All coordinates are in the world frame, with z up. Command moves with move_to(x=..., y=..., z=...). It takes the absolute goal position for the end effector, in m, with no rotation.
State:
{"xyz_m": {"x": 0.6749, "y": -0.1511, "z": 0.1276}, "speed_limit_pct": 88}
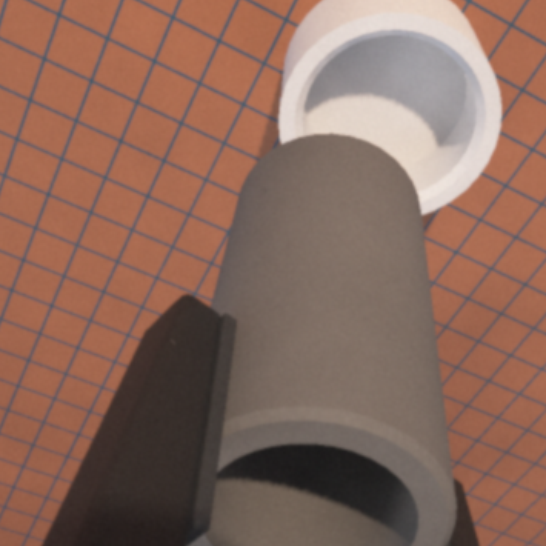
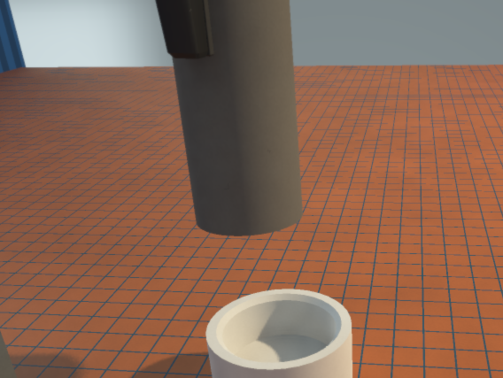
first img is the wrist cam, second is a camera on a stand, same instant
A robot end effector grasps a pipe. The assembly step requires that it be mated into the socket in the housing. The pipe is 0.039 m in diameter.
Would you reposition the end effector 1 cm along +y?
move_to(x=0.6749, y=-0.1411, z=0.1276)
